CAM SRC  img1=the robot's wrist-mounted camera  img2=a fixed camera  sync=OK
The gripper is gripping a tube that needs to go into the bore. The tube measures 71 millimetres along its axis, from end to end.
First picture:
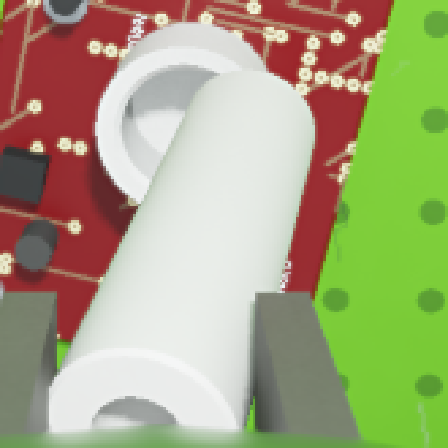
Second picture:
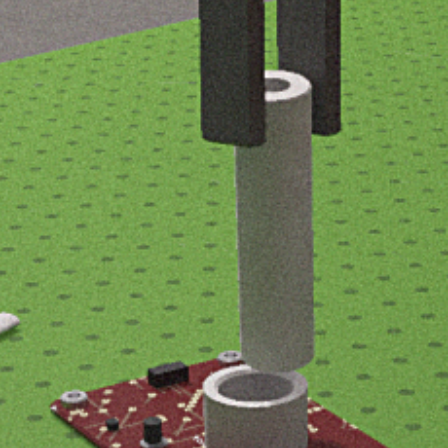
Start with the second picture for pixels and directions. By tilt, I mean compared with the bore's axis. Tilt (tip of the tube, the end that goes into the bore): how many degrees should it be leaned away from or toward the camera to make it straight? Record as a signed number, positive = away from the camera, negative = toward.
-8°

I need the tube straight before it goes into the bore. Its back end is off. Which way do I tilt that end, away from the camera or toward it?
Away from the camera.

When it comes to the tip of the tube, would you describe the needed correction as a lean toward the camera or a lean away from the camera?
Toward

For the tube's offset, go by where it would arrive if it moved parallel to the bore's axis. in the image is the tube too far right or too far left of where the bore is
too far right

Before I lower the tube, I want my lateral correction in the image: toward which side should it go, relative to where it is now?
The left.

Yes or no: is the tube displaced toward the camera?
No

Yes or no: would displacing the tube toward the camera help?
Yes
